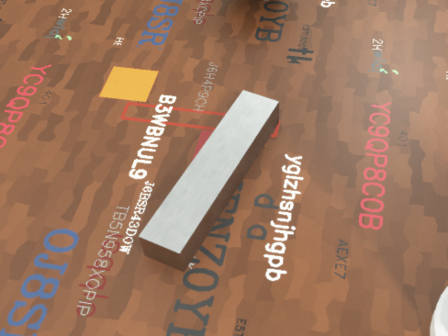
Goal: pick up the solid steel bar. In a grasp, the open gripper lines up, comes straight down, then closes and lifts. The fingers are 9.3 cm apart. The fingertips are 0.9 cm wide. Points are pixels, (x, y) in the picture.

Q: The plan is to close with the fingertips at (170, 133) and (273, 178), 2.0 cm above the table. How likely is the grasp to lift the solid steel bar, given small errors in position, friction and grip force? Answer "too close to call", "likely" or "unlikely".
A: too close to call
